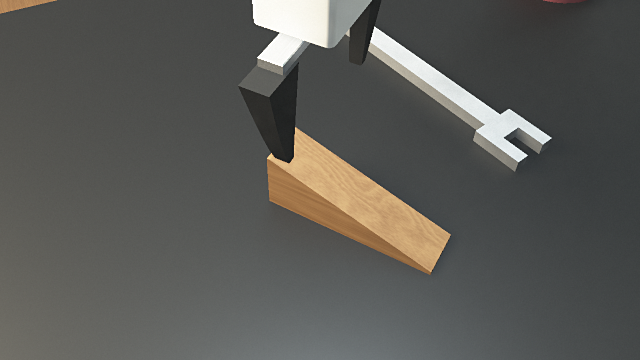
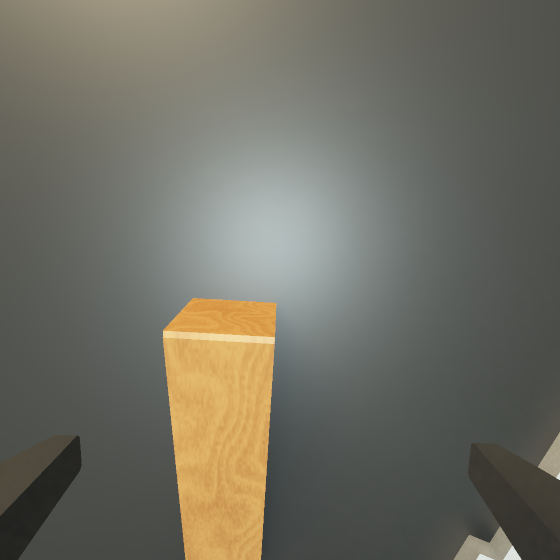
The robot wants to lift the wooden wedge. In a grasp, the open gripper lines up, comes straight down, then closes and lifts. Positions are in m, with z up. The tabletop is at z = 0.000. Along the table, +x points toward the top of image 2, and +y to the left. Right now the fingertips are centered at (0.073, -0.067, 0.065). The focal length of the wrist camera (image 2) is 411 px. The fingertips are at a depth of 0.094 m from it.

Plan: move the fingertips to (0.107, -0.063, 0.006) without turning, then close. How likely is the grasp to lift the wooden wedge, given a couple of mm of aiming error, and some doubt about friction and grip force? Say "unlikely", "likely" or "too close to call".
unlikely
